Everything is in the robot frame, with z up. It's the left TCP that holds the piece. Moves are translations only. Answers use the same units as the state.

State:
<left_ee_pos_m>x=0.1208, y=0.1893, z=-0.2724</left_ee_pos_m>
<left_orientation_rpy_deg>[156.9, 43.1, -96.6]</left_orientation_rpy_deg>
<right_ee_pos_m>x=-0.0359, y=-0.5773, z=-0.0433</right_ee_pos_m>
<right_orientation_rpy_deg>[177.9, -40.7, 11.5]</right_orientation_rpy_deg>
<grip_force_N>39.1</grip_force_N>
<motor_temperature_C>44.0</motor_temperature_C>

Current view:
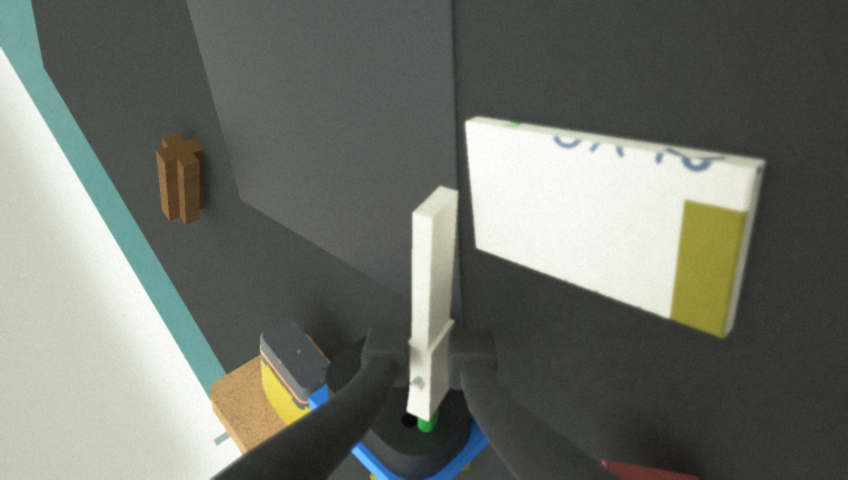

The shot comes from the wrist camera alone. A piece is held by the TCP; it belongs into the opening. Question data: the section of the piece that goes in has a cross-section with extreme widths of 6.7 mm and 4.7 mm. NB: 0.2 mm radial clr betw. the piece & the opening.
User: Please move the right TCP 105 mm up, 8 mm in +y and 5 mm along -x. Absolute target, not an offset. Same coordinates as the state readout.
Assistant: x=-0.0409, y=-0.5693, z=0.0617

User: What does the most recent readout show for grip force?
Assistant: 39.1 N
